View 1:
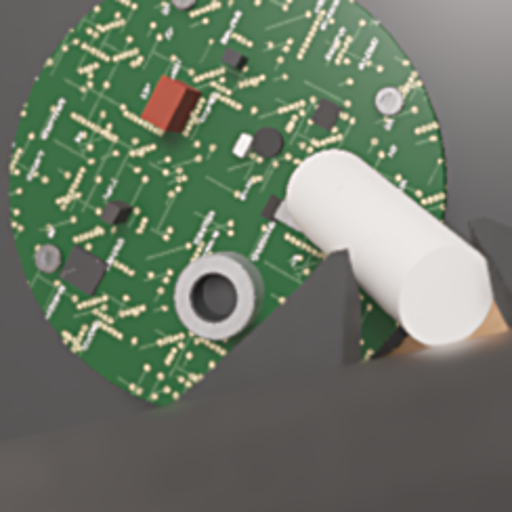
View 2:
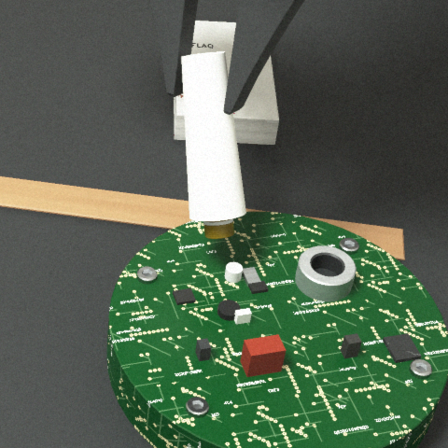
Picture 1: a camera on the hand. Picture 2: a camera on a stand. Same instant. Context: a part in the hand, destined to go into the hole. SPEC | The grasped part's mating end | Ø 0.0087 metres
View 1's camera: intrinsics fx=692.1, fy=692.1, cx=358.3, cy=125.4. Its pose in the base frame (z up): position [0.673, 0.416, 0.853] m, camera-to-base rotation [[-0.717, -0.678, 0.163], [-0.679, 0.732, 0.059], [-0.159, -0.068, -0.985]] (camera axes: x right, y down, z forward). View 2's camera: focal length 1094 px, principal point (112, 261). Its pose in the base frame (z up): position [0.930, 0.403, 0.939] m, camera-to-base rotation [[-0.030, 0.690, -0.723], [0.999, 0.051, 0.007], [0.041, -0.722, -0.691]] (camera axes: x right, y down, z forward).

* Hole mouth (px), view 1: (213, 297)
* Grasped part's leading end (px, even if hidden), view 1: (321, 187)
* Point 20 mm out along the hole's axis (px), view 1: (171, 317)
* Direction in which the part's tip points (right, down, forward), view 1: [-0.33, -0.16, 0.93]
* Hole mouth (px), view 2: (327, 264)
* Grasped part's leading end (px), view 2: (219, 235)
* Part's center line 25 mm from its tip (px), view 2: (212, 151)
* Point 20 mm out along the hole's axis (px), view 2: (340, 214)
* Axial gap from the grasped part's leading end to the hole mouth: 8 mm
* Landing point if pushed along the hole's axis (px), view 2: (216, 254)
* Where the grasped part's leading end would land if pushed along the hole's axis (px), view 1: (330, 186)

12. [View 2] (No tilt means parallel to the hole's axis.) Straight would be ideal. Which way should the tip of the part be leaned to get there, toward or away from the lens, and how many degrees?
Away from the lens, 28.1°

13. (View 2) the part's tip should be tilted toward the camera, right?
no

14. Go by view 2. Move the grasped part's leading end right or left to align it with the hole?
Right

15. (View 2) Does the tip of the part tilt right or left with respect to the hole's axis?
Right

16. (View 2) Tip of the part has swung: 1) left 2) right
2

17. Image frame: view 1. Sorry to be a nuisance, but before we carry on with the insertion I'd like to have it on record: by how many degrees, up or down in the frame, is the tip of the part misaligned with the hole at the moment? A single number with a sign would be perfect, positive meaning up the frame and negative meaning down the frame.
+21.6°
